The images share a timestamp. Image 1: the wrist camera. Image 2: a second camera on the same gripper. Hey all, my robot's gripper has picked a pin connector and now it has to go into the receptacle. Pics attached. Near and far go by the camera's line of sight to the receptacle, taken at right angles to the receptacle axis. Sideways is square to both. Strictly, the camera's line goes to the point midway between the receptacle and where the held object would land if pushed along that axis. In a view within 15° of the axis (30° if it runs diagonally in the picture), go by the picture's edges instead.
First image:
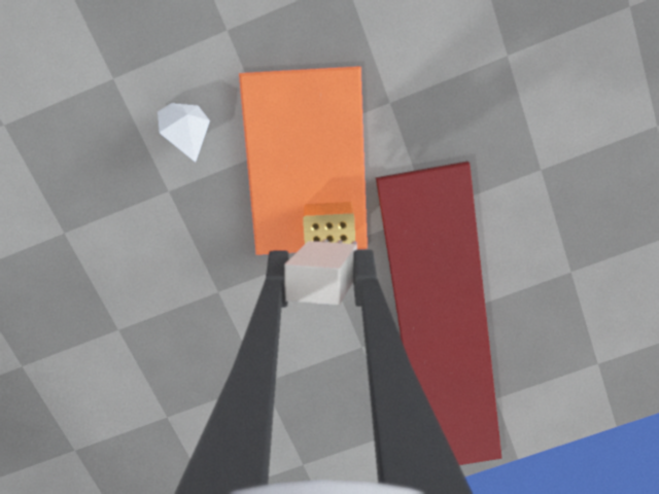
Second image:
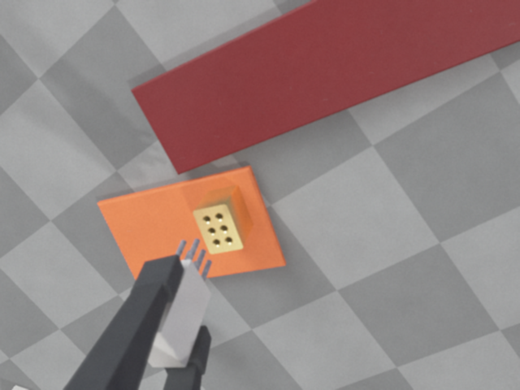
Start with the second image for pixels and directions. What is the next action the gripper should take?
Swing the pin connector's back end 7 degrees to the left and 12 degrees nearer to the camera, pivoting on its tip. Twist it 3 degrees anticlockwise, as seen from its back end. Move the pin connector 2.3 mm to the right and 2.1 mm further from the camera. Then slide it straight in.
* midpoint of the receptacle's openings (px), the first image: (329, 232)
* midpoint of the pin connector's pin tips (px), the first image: (339, 249)
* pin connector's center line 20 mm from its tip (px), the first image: (326, 266)
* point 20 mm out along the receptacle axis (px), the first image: (330, 250)
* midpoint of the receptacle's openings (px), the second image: (217, 229)
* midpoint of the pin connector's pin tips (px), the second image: (196, 251)
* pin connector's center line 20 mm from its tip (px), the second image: (177, 299)
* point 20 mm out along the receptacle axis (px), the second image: (200, 259)
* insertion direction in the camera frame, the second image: [0.23, -0.44, 0.87]
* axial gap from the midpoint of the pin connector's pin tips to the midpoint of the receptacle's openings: 20.0 mm
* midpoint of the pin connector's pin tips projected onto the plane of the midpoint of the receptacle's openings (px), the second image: (214, 222)
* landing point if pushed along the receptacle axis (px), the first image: (338, 232)
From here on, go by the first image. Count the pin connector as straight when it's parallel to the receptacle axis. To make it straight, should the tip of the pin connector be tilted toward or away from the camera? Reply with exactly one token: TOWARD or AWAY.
TOWARD
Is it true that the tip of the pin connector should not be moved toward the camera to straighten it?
No
